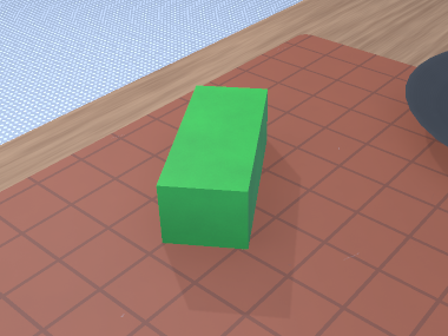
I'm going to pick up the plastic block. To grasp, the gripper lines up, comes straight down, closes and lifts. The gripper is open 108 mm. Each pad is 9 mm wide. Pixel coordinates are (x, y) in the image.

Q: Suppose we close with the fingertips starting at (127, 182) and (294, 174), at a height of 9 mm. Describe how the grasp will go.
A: It's held firmly, and lifts cleanly.
